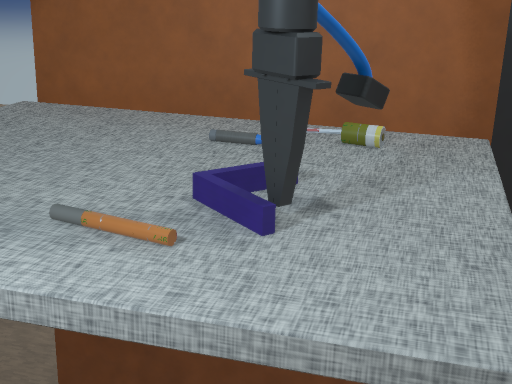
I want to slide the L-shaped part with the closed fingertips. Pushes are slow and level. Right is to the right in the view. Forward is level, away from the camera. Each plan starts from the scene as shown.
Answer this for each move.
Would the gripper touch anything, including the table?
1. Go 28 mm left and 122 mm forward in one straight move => Yes.
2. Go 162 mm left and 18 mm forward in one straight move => Yes.
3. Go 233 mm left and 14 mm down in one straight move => Yes.
